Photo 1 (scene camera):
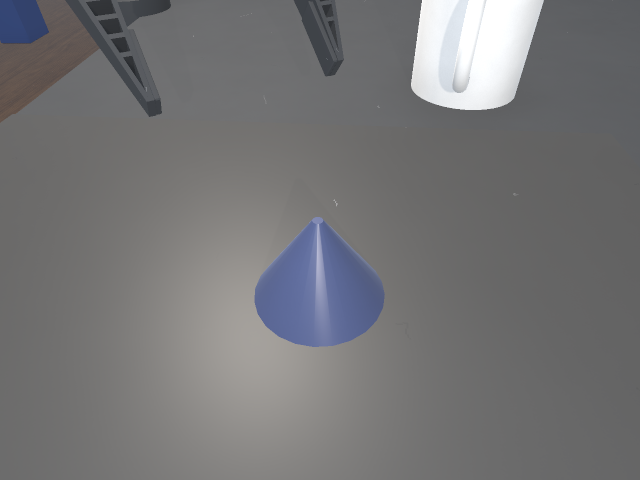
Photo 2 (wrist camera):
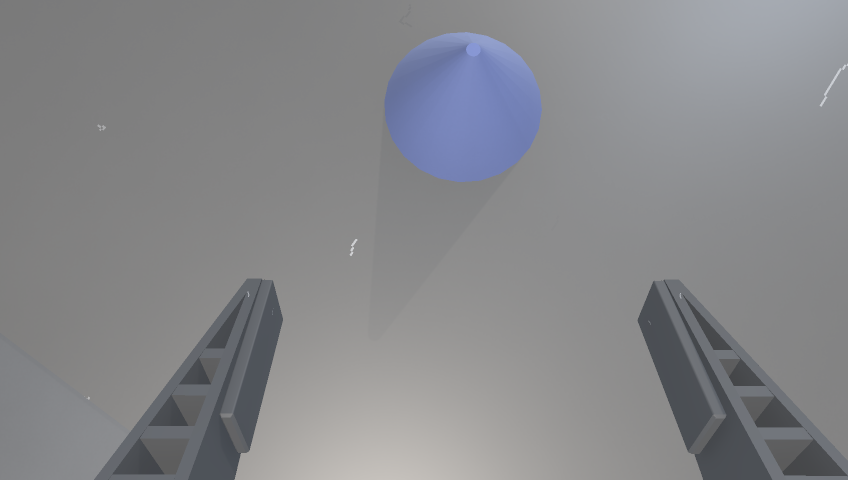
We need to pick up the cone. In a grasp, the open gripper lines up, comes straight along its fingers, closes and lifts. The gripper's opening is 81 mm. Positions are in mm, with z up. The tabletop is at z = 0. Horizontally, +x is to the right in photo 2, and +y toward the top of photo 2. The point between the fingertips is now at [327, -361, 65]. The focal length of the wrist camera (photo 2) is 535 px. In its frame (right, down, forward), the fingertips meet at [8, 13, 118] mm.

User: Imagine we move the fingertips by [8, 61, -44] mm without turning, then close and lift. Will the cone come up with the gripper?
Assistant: No.
